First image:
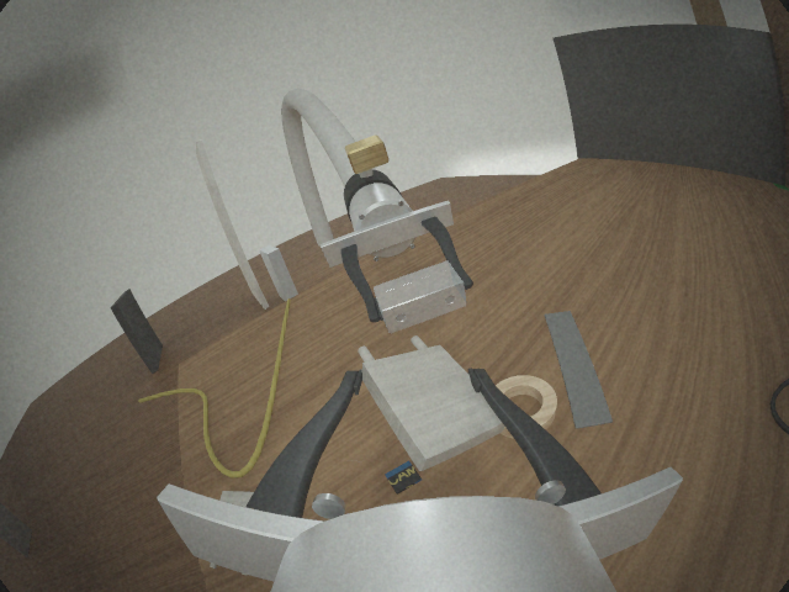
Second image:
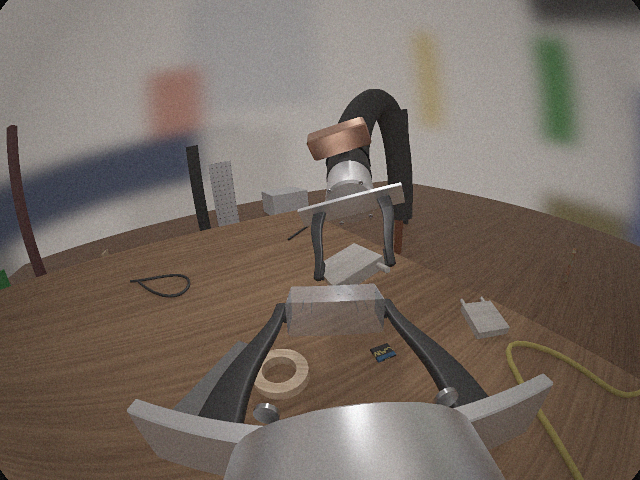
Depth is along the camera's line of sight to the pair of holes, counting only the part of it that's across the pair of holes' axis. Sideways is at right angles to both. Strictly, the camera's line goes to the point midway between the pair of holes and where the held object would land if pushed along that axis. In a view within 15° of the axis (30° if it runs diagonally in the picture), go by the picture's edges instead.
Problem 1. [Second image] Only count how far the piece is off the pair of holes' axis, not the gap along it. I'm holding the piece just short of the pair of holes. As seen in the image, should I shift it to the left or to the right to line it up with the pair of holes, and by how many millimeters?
To the left, 26 mm
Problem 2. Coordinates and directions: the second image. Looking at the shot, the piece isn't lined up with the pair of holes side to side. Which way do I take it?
Left
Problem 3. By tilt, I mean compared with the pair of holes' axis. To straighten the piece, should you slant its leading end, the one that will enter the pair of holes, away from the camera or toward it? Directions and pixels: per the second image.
toward
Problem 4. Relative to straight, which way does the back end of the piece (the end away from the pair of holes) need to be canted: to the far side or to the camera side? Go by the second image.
Far side
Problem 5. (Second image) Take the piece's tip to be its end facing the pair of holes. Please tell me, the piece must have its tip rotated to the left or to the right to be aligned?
To the left.
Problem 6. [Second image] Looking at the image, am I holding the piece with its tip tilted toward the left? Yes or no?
No
